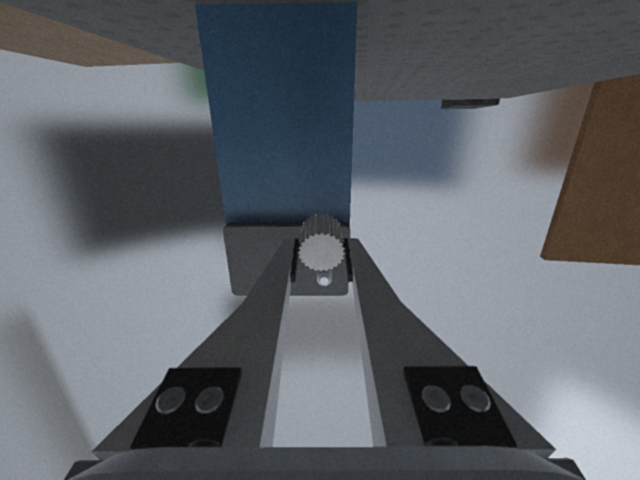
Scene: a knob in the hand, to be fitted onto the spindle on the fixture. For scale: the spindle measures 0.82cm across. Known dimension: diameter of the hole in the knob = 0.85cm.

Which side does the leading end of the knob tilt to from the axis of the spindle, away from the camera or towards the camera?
towards

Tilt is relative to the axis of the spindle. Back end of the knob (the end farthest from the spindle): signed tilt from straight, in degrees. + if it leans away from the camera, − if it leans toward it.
10°

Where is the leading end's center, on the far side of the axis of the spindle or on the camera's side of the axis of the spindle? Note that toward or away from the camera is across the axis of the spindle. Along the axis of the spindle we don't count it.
camera's side

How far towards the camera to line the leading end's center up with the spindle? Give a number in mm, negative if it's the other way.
-29

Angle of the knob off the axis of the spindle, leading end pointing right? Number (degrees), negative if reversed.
-1

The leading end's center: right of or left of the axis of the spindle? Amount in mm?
left, 2 mm

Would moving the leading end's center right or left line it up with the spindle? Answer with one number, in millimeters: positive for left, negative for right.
-2

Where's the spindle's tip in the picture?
(324, 280)

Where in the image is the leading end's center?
(321, 231)

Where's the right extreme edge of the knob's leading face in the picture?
(340, 231)

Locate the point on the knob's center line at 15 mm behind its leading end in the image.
(321, 248)

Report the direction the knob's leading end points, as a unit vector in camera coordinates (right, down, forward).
[0.00, -0.53, 0.85]

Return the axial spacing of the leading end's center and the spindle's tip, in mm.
3 mm

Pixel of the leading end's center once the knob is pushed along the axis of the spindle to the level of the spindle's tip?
(321, 229)

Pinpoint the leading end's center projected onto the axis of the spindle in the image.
(324, 283)

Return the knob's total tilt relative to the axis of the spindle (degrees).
10°
